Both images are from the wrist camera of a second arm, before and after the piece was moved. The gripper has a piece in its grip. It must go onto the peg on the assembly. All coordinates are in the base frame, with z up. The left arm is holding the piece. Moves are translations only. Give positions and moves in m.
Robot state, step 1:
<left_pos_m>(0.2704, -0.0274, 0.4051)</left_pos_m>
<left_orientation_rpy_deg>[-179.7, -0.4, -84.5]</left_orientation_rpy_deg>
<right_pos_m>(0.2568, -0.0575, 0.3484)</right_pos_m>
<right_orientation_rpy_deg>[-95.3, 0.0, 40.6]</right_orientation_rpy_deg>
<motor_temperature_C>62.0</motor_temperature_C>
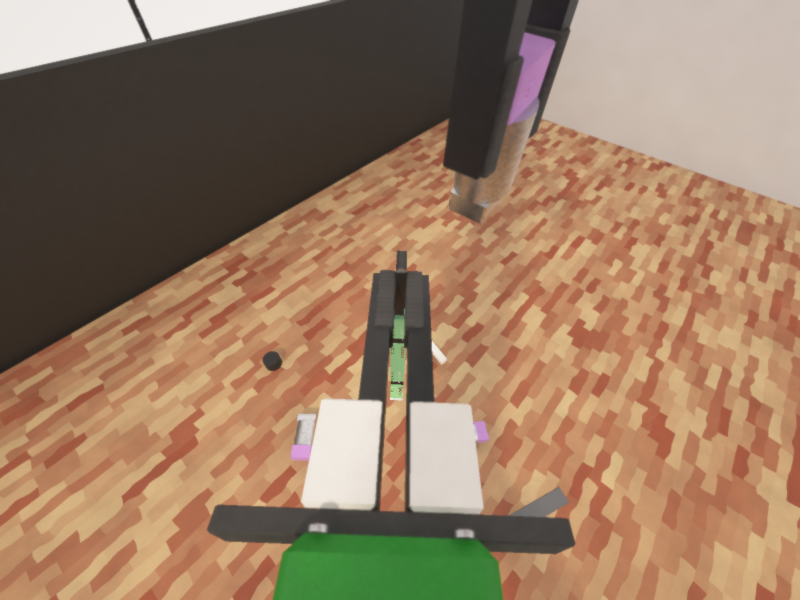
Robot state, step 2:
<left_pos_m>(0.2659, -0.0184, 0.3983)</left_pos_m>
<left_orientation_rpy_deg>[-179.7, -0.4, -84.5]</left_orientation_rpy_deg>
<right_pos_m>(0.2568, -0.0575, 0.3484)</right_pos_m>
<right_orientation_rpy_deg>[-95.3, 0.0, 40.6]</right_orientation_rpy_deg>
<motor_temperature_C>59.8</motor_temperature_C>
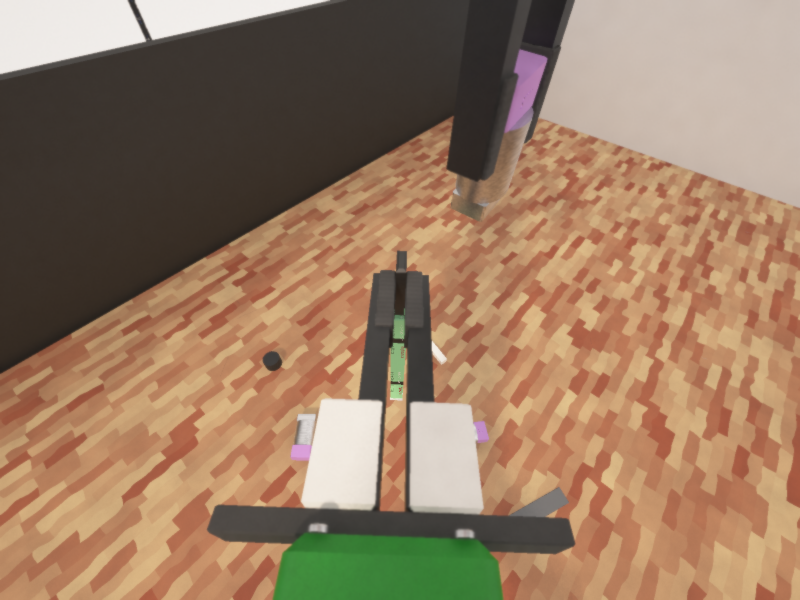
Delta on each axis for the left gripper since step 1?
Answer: (-0.0045, 0.0090, -0.0068)

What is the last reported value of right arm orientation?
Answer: [-95.3, 0.0, 40.6]

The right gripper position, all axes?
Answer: (0.2568, -0.0575, 0.3484)
